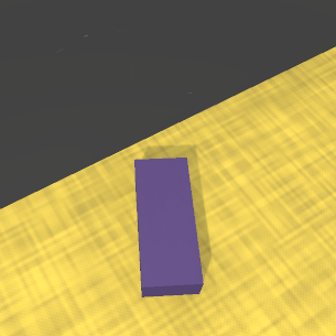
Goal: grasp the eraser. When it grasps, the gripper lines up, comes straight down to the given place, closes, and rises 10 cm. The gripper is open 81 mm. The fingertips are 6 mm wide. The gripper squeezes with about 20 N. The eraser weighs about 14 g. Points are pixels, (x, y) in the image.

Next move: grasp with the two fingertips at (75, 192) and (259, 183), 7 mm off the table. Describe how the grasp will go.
It's held firmly, and lifts cleanly.
